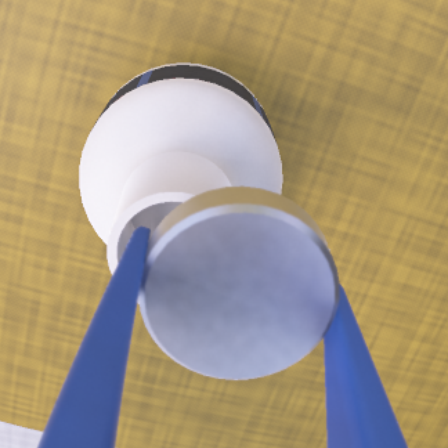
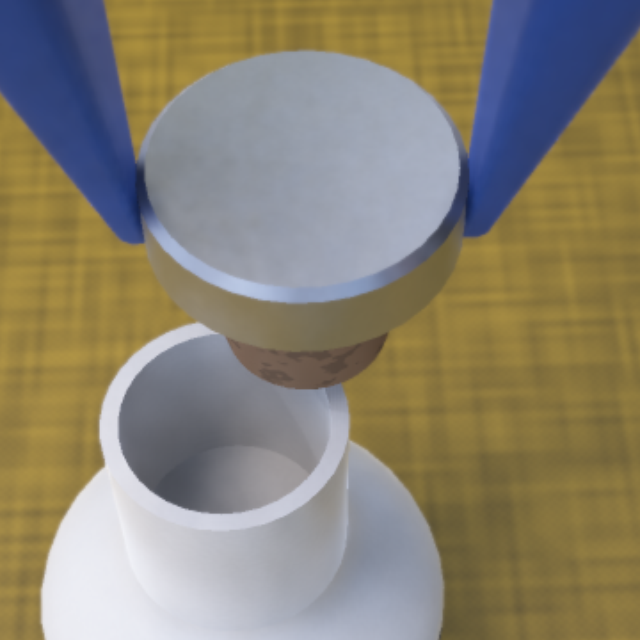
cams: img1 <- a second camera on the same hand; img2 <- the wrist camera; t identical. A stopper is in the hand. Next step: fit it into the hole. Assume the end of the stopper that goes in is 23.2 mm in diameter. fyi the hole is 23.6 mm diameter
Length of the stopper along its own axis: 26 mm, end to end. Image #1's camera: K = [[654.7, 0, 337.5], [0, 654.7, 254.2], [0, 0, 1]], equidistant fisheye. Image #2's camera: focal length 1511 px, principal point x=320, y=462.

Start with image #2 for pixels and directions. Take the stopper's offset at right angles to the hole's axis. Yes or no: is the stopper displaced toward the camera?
No
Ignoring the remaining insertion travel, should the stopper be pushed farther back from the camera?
No.
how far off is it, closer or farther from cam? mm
farther, 9.4 mm
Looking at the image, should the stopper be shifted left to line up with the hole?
Yes
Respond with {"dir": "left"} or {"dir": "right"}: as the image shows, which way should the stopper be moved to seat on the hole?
{"dir": "left"}
